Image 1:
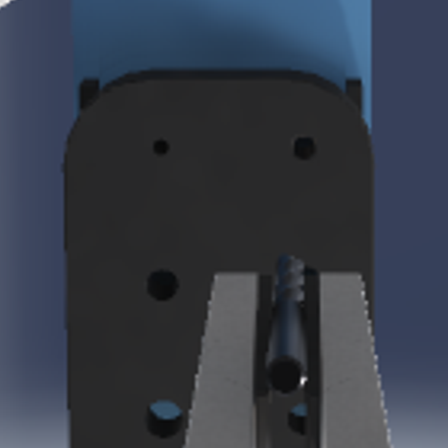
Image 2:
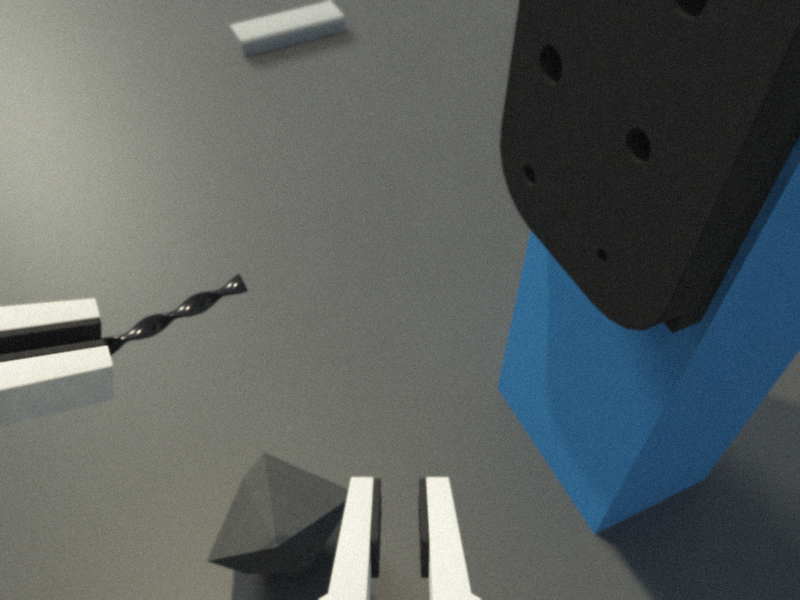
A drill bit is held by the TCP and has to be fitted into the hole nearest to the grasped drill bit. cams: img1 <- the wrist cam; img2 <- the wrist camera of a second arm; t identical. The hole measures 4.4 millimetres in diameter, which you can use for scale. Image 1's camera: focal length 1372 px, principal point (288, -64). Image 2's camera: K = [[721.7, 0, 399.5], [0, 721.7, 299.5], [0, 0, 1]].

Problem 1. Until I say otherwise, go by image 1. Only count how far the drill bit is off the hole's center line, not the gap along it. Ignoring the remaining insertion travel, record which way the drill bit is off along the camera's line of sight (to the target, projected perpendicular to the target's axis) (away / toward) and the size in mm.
Toward, 2 mm

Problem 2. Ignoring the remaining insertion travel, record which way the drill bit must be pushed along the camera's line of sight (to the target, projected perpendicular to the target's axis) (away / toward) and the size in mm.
Away, 2 mm

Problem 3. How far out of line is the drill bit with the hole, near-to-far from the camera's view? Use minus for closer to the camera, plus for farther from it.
-2 mm

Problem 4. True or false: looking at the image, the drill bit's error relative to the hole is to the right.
False

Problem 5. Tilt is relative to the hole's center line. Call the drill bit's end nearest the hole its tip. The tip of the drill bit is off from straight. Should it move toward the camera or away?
toward

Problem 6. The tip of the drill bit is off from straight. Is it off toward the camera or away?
away
